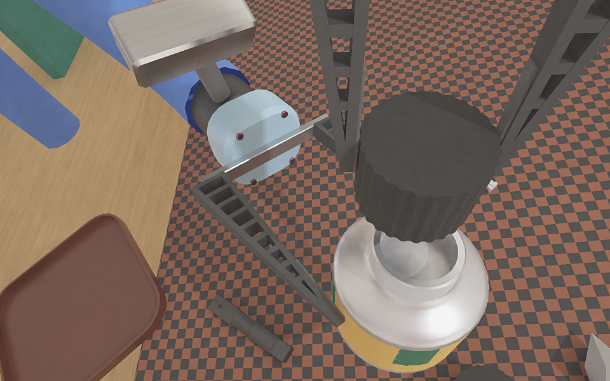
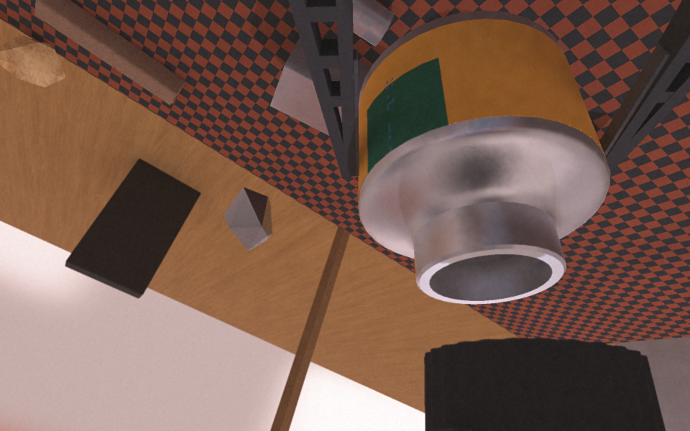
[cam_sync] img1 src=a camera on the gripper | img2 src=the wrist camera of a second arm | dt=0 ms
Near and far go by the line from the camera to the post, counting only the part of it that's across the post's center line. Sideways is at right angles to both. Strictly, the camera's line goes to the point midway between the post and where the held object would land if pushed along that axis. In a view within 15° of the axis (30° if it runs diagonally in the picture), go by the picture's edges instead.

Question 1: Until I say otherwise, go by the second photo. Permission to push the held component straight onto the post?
No. Swing the held component's tail end 4° to the right, pivoting on its leading end. Move the held component 5.1 mm to the left and 10.3 mm further from the camera. Then guide it straight on.
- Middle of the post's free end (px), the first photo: [418, 245]
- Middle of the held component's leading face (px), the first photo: [411, 191]
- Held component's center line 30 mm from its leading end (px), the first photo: [428, 138]
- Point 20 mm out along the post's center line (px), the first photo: [429, 218]
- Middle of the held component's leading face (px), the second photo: [526, 361]
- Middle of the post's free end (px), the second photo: [488, 280]
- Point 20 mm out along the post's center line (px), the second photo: [501, 357]
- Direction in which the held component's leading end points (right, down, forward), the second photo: [0.08, -0.88, 0.47]
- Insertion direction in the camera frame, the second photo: [0.02, -0.85, 0.53]
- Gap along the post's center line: 23.5 mm
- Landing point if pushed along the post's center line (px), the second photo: [506, 261]
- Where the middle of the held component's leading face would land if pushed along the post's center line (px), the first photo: [401, 224]
